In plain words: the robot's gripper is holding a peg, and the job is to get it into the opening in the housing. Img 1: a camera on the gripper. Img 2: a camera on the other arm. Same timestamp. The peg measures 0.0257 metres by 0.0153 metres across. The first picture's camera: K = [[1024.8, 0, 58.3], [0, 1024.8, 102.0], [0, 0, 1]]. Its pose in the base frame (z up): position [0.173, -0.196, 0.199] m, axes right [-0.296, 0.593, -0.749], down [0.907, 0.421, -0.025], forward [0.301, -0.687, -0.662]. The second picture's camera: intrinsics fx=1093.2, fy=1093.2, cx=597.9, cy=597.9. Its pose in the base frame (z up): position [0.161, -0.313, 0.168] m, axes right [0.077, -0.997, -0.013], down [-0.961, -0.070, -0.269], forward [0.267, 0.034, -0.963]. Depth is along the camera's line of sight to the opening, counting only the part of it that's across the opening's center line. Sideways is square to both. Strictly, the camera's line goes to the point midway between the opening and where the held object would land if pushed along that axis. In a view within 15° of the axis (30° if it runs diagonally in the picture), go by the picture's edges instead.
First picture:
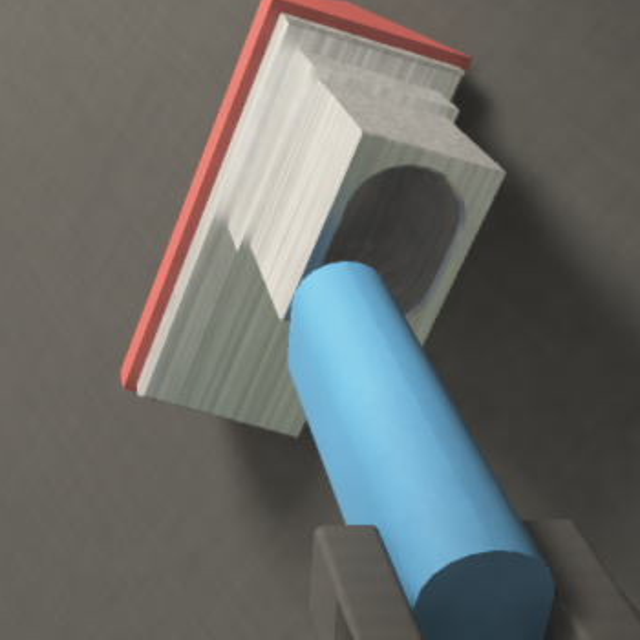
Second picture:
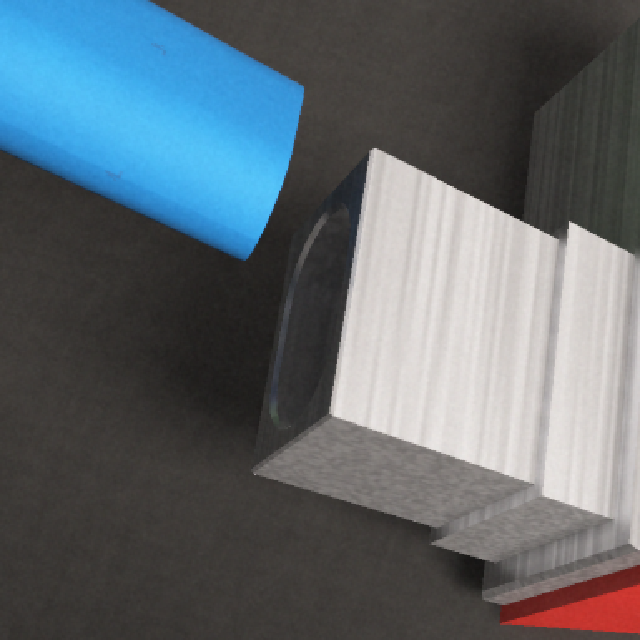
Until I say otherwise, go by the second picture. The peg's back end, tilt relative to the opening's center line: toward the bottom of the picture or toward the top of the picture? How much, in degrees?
3° up
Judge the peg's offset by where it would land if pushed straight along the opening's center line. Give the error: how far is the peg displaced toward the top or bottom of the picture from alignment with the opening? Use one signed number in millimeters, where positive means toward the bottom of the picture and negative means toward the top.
-14.2 mm
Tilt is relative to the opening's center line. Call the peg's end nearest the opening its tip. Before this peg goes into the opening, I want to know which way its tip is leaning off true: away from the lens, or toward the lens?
Toward the lens
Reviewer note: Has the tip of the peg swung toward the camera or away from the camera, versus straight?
The tip has swung 6° toward the camera.
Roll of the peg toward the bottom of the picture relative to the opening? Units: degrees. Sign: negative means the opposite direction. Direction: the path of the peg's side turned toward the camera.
-19
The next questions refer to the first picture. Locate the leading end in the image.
[337, 329]
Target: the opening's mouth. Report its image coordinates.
[391, 248]
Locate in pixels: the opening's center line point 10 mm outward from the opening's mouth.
[410, 277]
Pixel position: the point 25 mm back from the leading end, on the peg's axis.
[389, 442]
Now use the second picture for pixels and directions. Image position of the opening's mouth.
[308, 315]
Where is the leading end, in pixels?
[272, 172]
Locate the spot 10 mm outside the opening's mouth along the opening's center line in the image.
[231, 285]
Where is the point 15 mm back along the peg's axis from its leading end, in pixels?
[144, 107]
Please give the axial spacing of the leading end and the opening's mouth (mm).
9.5
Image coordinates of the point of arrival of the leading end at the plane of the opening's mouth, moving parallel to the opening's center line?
[346, 206]
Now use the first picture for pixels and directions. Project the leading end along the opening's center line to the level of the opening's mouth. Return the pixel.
[322, 299]
